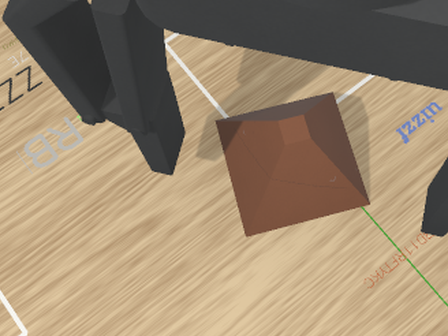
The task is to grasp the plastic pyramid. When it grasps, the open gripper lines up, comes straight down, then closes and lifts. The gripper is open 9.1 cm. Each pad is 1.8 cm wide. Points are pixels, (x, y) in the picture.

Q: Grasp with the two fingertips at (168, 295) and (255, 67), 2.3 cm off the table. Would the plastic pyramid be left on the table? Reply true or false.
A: true
